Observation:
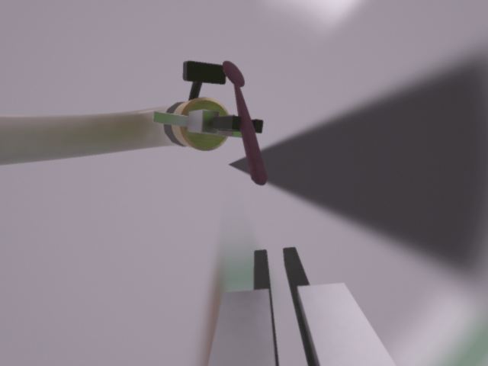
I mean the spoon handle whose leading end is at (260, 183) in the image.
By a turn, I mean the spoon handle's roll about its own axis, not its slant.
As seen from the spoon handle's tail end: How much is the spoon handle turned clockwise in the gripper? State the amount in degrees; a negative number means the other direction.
-16.0

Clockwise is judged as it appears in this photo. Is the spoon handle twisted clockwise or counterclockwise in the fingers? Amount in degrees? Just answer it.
16.0° clockwise
